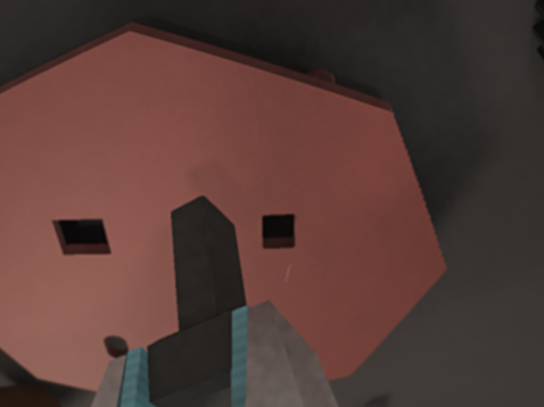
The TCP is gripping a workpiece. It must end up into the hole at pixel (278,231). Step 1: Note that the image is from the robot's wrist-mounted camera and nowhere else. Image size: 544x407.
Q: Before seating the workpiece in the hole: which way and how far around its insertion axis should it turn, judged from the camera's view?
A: clockwise 29°
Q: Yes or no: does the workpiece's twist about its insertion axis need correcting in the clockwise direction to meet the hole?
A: Yes
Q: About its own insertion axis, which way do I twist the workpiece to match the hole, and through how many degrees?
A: Clockwise, through 29 degrees.
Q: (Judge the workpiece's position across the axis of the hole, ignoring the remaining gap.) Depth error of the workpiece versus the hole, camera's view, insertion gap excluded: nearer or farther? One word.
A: nearer
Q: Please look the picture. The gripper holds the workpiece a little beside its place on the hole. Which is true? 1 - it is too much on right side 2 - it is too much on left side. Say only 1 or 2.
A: 2
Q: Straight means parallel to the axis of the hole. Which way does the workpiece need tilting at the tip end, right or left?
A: Right
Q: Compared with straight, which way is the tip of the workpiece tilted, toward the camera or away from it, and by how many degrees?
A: Toward the camera, 3°
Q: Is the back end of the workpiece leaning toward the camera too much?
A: No
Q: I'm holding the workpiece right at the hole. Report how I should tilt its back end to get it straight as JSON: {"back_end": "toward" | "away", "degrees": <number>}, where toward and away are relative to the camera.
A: {"back_end": "toward", "degrees": 3}
